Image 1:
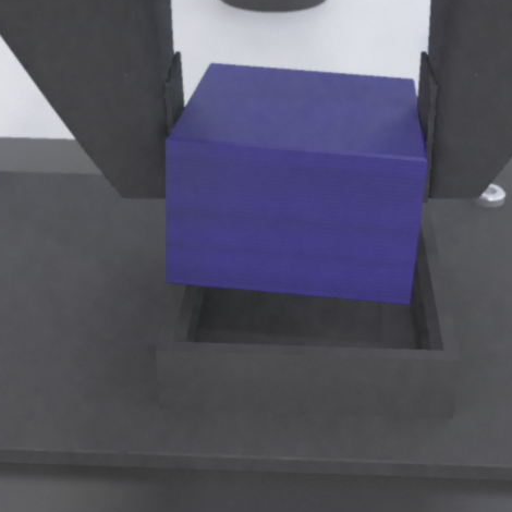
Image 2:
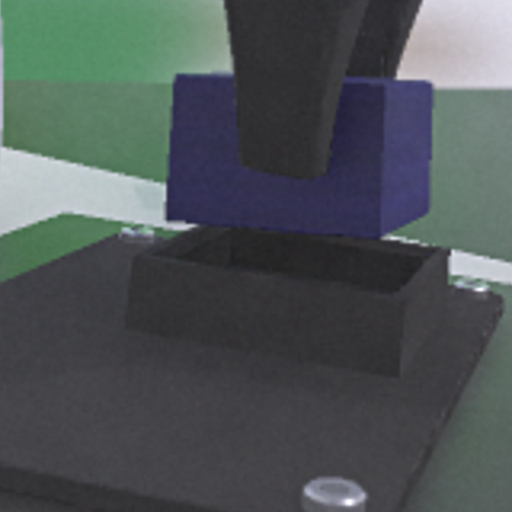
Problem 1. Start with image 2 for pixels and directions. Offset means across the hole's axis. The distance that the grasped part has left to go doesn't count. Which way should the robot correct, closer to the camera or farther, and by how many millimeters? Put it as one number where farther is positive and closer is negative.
+2.1 mm

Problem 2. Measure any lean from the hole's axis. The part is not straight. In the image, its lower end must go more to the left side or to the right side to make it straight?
left

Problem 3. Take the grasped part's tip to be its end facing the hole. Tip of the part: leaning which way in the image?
Right

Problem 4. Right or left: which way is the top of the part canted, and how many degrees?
Left, 3.6 degrees

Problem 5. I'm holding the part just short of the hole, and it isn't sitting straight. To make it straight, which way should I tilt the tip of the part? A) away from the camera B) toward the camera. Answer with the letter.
A

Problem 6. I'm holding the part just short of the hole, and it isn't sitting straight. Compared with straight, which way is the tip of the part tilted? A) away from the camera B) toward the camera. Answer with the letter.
B

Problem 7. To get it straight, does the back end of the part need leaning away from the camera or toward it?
Toward the camera
